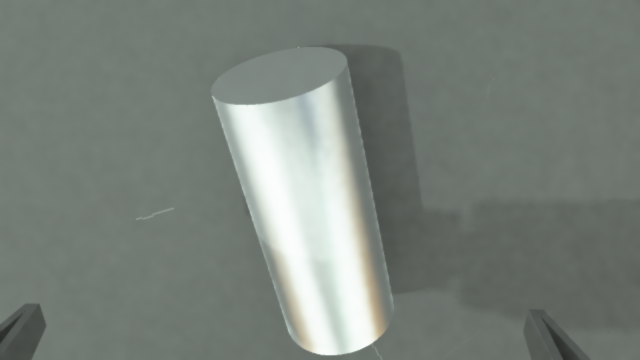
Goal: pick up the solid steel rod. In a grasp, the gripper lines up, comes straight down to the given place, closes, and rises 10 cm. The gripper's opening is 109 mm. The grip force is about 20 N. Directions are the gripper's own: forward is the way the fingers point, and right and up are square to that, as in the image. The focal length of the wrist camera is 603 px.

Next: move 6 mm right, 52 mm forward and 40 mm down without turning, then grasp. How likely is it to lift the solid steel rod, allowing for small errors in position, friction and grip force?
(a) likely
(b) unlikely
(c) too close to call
c
